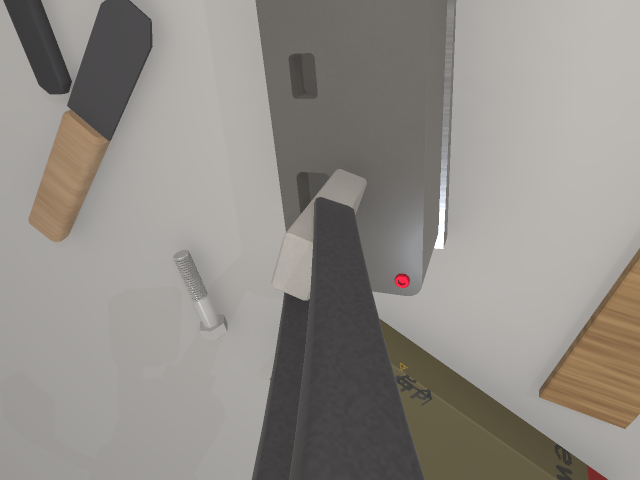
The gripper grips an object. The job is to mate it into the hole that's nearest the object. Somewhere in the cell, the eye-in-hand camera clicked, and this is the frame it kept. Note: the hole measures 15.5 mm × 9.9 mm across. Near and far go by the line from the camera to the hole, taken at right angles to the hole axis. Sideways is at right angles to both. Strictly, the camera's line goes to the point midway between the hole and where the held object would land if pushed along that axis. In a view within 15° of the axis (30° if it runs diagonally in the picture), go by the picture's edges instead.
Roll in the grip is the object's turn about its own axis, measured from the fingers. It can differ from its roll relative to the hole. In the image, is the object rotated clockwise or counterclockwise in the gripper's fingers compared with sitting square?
counterclockwise
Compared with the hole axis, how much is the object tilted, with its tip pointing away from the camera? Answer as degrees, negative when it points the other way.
2
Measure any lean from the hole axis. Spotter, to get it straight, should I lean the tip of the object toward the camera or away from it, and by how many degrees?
Toward the camera, 2°
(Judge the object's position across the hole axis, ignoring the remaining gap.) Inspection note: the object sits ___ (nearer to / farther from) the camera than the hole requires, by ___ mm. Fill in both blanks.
Nearer to, 7.0 mm
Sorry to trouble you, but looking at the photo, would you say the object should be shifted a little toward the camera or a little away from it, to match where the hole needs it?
away
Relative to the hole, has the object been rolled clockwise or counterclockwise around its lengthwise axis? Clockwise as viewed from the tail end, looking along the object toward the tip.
Clockwise
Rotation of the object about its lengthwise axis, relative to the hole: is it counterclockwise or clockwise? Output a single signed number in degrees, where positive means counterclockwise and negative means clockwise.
-21
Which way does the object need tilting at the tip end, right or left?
Right
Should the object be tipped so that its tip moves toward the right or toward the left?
Its tip should move toward the right.
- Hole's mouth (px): (314, 198)
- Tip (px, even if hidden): (344, 196)
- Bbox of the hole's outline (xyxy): [295, 171, 333, 225]
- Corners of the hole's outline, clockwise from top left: (295, 171), (329, 173), (333, 225), (301, 222)
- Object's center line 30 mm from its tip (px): (308, 250)
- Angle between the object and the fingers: 20 deg
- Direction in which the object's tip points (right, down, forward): [0.31, -0.47, 0.83]
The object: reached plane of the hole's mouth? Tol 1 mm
Yes
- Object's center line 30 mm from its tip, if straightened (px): (303, 249)
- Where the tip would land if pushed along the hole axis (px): (345, 195)
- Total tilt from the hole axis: 2 deg
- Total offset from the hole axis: 9.2 mm
